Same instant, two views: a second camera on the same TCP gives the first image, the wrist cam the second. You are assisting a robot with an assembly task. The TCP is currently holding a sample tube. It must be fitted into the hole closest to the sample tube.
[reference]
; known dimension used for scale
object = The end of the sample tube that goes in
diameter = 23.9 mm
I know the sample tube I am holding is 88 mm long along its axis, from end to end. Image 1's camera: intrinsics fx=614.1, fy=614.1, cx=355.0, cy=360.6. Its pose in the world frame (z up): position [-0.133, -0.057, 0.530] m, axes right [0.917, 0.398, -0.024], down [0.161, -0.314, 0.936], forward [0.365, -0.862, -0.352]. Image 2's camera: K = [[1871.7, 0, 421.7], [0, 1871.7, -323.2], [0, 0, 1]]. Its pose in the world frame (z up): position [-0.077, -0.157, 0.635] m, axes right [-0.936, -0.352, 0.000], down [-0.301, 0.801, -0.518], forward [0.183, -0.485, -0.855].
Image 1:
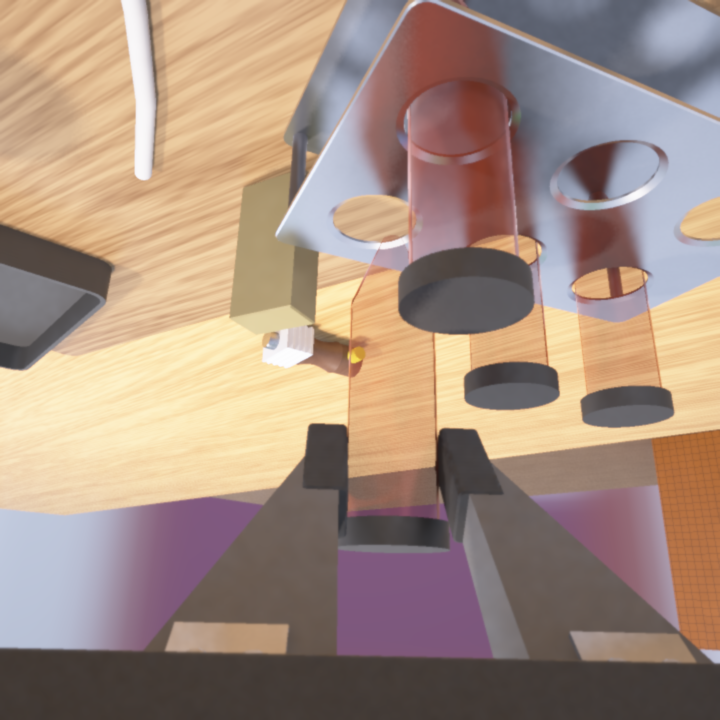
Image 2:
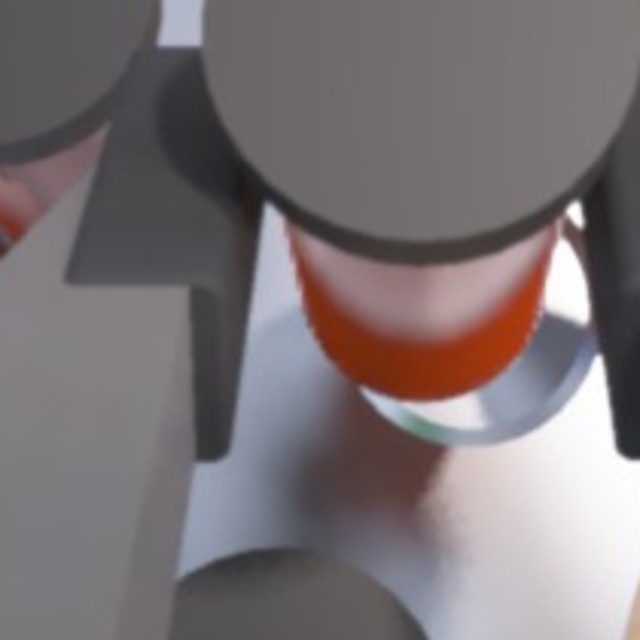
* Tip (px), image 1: (392, 240)
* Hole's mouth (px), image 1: (374, 224)
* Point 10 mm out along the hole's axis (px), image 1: (374, 252)
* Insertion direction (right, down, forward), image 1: [0.02, -0.94, 0.35]
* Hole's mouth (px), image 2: (470, 302)
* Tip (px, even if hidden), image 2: (422, 321)
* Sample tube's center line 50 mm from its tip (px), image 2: (422, 185)
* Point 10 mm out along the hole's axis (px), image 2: (472, 280)
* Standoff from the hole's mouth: 8 mm
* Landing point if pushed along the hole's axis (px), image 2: (422, 338)
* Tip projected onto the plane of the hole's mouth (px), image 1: (392, 217)
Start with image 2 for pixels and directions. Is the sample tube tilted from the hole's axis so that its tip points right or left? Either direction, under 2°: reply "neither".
neither
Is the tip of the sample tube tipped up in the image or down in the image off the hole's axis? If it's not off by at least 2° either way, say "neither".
neither
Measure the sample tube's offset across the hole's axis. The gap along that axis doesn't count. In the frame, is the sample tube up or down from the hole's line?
It's down from the line in the frame.
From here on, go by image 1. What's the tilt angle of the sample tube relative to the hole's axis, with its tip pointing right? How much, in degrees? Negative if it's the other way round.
0.0
